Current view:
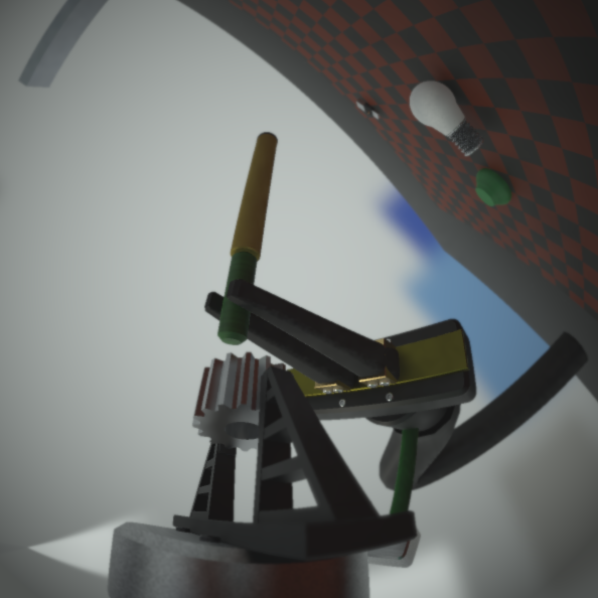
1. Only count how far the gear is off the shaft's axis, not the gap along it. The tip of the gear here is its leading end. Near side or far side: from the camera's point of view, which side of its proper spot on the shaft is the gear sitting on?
Far side
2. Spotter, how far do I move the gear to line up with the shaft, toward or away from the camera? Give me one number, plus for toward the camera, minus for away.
+3.1 mm
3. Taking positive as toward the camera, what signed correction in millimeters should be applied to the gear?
+3.1 mm
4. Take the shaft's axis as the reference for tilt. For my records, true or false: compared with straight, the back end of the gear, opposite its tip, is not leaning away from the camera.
True
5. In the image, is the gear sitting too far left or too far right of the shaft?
Right
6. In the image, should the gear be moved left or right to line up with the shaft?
Left
